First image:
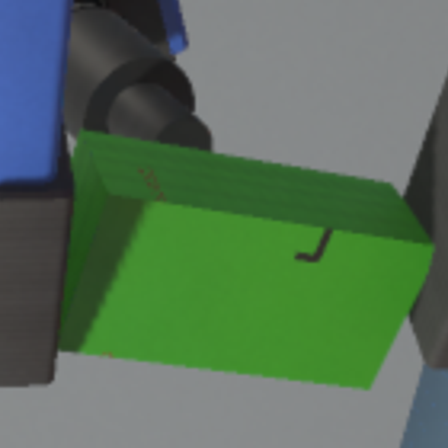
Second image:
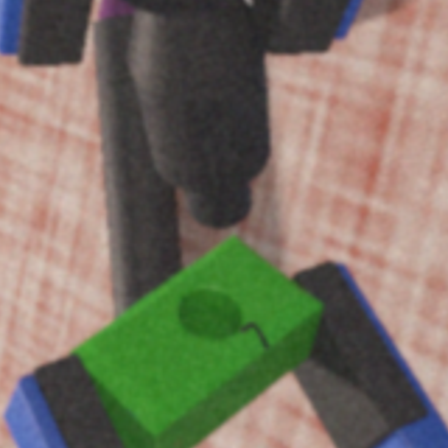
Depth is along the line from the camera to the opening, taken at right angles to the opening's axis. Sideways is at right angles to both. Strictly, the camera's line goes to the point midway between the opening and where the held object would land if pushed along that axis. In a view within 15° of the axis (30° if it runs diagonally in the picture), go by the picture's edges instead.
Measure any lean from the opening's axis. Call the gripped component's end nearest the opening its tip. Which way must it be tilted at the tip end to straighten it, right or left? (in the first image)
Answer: left
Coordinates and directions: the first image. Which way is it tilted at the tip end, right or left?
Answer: right
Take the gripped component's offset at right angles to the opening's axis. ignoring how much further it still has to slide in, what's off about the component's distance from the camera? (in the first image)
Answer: it's too far
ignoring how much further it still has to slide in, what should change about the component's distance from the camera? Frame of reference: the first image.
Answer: make it closer
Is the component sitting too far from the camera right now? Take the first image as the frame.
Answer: Yes
